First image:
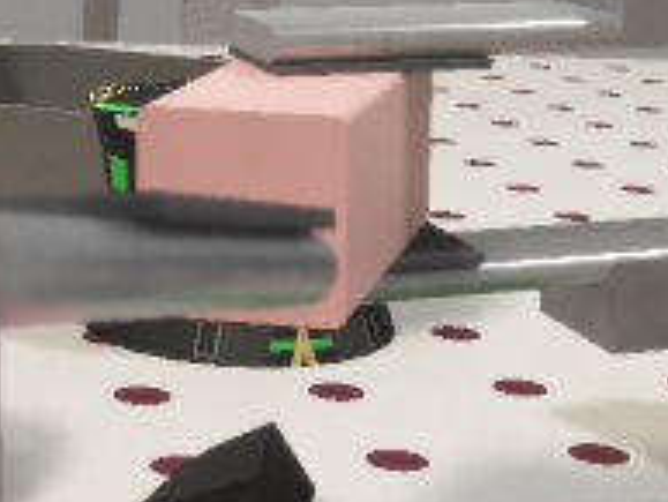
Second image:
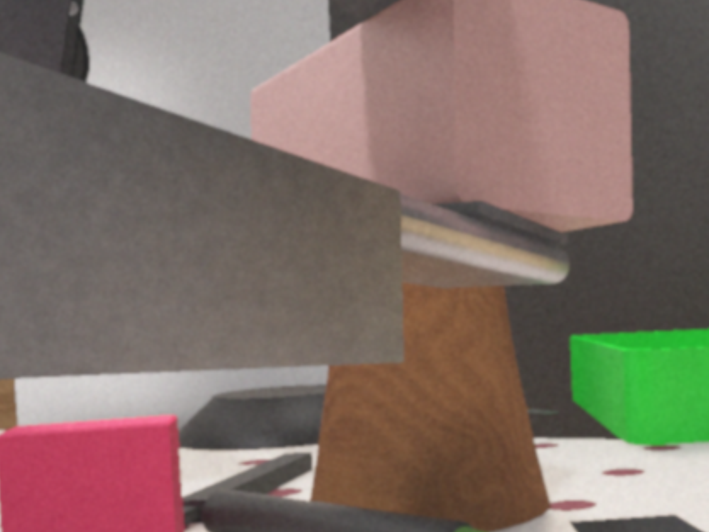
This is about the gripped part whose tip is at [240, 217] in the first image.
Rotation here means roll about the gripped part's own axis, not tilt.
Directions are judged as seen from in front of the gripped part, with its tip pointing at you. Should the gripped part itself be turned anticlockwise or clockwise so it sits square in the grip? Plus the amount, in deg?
0.0°
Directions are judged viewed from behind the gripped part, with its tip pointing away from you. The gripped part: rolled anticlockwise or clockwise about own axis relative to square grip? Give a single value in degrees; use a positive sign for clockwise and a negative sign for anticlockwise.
0.0
